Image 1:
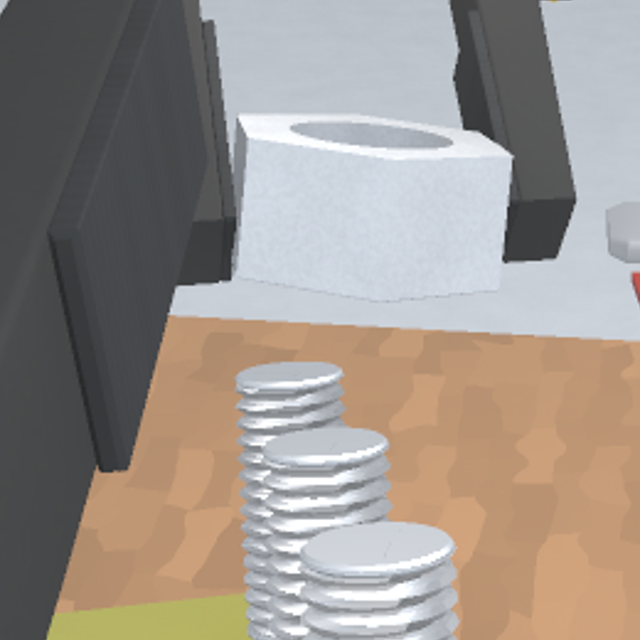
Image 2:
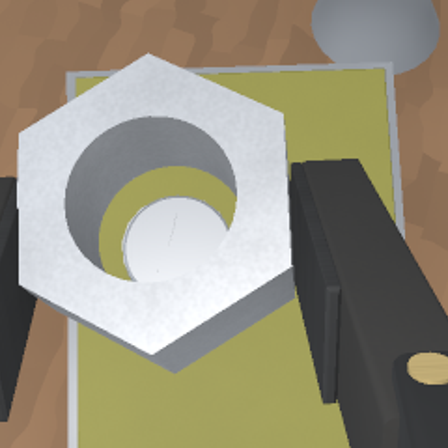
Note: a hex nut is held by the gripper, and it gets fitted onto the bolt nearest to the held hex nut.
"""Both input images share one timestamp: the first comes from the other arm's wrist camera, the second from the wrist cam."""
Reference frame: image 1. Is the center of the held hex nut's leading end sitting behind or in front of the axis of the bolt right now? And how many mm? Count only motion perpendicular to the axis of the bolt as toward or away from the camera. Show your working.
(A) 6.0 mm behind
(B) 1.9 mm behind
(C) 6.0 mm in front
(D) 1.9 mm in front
Leading end at [359, 268], bolt at [376, 543]
Gap along the axis ≈ 40.7 mm
Pushed straight on, it lands at [369, 531]
Its miss has a component of 11.6 px away from the viewer
Scale that way ≈ 1.94 px/mm
Offset = 11.6 / 1.94 = 6.0 mm
=> A
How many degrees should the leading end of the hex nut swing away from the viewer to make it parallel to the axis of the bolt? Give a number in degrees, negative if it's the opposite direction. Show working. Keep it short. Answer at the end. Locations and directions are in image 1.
If it were straight, the hex nut would be seen about 81° from end-on
It's seen about 78° from end-on
Its back end leans 81 - 78 = 3° toward the viewer, so its leading end points away from the viewer
=> -3
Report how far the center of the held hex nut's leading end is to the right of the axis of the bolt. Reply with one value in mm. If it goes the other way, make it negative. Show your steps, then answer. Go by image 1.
Leading end at [359, 268], bolt at [376, 543]
Gap along the axis ≈ 40.7 mm
Pushed straight on, it lands at [369, 531]
Its miss has a component of 6.3 px to the left
Scale that way ≈ 6.66 px/mm
Offset = 6.3 / 6.66 = 0.9 mm
=> -0.9
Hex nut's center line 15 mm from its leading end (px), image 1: [368, 170]
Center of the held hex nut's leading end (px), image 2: [172, 237]
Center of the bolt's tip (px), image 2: [178, 248]
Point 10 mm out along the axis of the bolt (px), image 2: [176, 238]
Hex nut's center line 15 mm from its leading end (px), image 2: [156, 209]
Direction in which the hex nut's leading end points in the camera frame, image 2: [0.12, 0.25, 0.96]
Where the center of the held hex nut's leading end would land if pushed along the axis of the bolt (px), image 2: [179, 277]
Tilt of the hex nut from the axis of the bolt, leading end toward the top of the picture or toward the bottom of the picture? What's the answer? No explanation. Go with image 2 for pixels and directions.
Down
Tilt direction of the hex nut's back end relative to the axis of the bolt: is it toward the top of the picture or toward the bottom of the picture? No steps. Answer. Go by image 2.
Up
